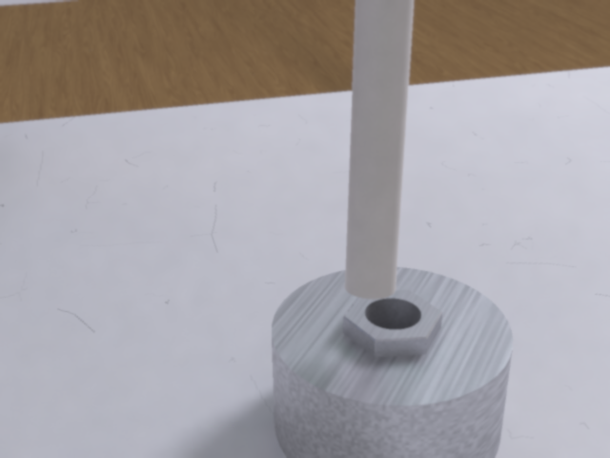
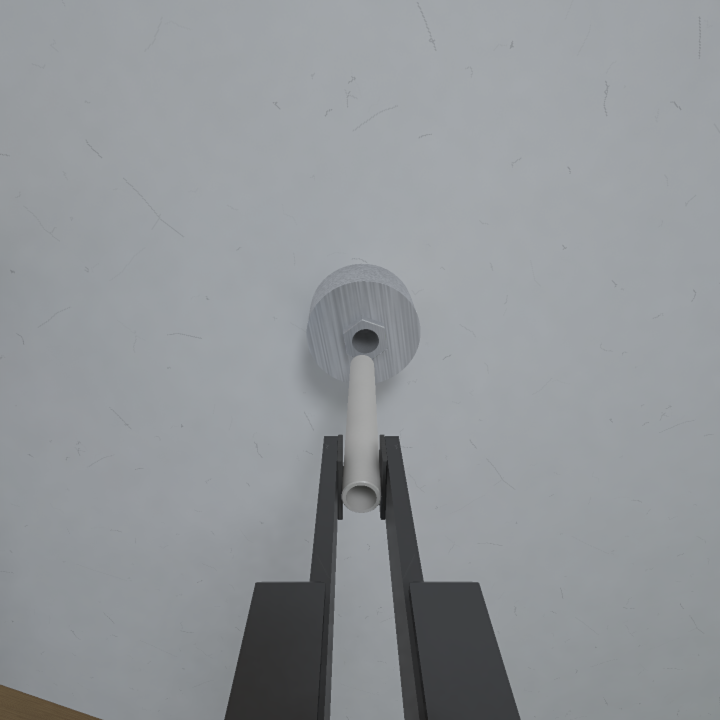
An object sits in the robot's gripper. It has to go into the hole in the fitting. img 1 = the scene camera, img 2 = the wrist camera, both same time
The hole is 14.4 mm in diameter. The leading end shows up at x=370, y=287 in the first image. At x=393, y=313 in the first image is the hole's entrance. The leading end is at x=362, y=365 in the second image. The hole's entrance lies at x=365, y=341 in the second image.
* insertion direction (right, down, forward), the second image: [-0.02, -0.47, 0.88]
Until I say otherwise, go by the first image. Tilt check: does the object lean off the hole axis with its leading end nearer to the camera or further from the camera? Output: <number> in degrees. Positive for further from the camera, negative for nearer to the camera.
-6
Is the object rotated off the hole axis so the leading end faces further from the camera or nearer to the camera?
nearer
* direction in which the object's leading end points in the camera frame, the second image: [0.02, -0.38, 0.92]
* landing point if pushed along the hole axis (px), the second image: x=361, y=355
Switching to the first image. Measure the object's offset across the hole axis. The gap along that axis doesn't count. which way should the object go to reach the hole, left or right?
right
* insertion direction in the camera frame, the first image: [0.01, 0.88, 0.47]
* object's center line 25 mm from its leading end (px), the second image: x=362, y=387
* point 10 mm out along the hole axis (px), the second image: x=366, y=350
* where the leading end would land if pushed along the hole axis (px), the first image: x=368, y=326
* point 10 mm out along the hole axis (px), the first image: x=394, y=279
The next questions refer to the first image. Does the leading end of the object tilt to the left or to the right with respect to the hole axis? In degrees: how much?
1° left
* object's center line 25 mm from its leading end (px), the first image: x=375, y=189
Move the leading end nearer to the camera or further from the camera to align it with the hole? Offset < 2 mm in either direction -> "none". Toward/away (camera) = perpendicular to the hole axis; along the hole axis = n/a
further
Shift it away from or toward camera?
Away
